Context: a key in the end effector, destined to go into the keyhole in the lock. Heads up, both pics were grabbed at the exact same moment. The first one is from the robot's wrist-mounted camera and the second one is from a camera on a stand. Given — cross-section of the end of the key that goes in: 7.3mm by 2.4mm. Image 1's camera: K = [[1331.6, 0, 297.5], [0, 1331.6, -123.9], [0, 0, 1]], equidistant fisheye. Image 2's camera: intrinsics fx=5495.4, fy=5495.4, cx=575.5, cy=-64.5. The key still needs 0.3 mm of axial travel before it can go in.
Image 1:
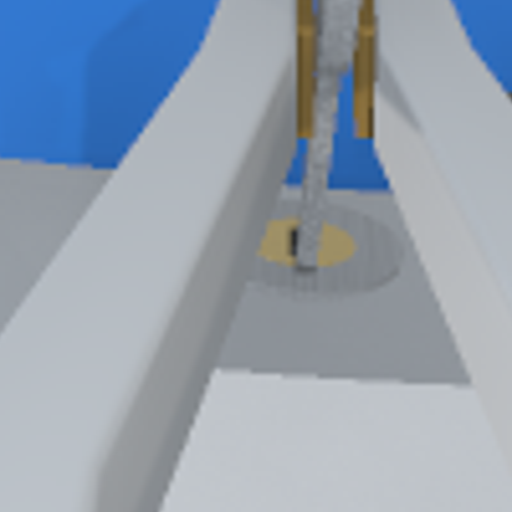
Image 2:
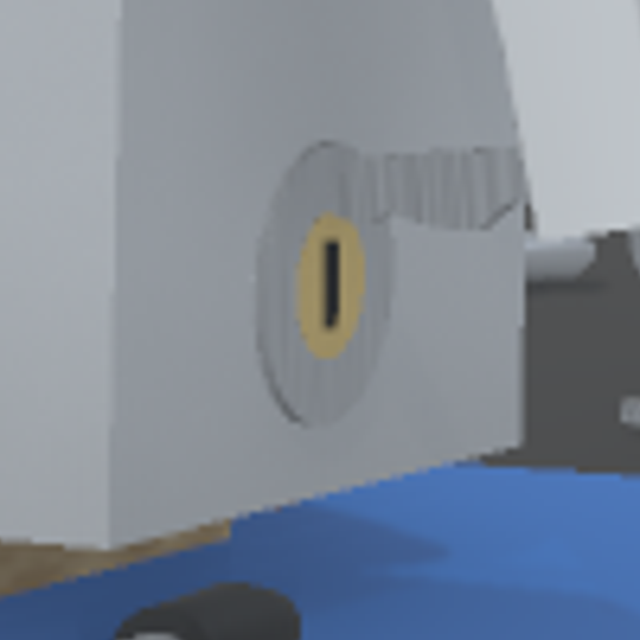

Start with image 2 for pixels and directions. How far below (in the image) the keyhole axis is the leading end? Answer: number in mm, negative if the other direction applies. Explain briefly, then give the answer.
Leading end at x=334, y=200, keyhole at x=330, y=284
Gap along the axis ≈ 0.3 mm
Pushed straight in, it lands at x=331, y=200
Its miss has a component of 83.9 px toward the top of the picture
Scale that way ≈ 11.28 px/mm
Offset = 83.9 / 11.28 = 7.4 mm
=> -7.4
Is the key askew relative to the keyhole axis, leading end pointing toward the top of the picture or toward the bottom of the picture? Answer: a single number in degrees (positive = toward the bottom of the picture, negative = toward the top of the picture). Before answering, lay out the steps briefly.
Leading end at x=334, y=200
10 mm back along its center line: x=434, y=193
If it were straight, that would be at x=435, y=207
The difference has a component of 13.7 px toward the top of the picture
At about 11.38 px/mm, that's 13.7 / 11.38 = 1.2 mm
Its tail end leans asin(1.2 / 10) = 7° that way, so its leading end points toward the bottom of the picture
=> 7
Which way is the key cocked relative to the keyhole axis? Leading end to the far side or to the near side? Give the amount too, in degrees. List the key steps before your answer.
If it were straight, the key would be seen about 63° from end-on
It's seen about 62° from end-on
Its tail end leans 63 - 62 = 1° to the near side, so its leading end points to the far side
=> 1° to the far side
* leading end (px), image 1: x=304, y=268
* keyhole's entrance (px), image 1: x=301, y=242
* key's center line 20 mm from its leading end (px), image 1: x=322, y=121
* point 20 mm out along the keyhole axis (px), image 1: x=316, y=91
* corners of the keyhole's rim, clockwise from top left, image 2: x=323, y=241, x=339, y=238, x=337, y=327, x=321, y=330
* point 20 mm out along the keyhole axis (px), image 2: x=534, y=299
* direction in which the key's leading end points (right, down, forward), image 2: [-0.90, 0.08, 0.43]
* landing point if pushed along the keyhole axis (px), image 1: x=303, y=270
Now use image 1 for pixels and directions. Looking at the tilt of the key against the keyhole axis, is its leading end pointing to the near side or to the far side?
far side
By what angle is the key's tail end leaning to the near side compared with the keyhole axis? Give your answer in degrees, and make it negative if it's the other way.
7
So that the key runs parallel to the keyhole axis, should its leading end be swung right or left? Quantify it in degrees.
1° right
